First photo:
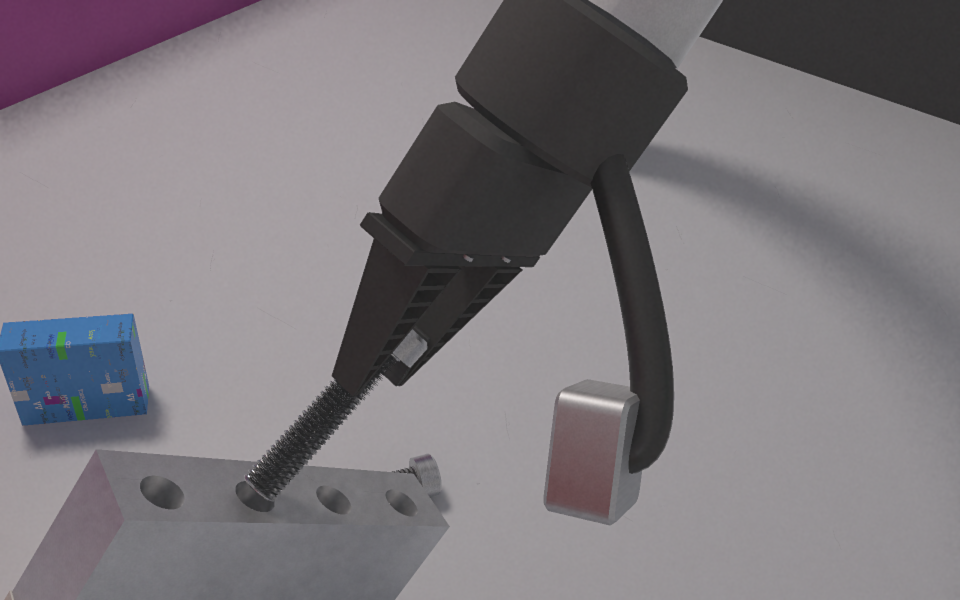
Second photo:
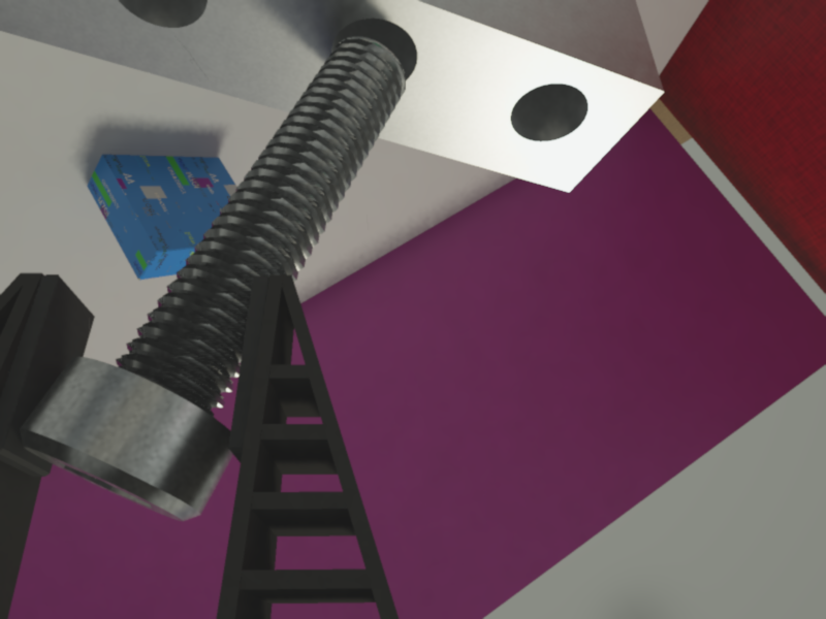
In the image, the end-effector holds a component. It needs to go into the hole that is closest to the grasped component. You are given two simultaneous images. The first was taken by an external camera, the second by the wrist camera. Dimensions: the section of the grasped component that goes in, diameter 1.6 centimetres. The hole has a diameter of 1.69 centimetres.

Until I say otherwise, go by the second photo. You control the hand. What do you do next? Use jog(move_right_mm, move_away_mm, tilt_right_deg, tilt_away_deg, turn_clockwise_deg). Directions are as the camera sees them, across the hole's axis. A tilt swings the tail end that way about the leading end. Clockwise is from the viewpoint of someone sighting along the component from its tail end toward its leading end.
jog(0.8, -1.0, 22, -2, 0)
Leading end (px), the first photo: (258, 488)
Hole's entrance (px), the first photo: (255, 496)
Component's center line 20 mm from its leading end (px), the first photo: (293, 449)
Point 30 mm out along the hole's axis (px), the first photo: (293, 438)
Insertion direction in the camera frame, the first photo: [-0.55, 0.79, 0.28]
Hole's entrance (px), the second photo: (374, 56)
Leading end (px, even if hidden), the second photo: (370, 70)
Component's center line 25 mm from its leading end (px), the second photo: (313, 159)
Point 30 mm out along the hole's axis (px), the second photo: (370, 173)
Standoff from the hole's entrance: 2.9 mm
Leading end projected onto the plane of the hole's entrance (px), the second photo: (370, 60)
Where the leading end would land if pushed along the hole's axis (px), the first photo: (255, 494)
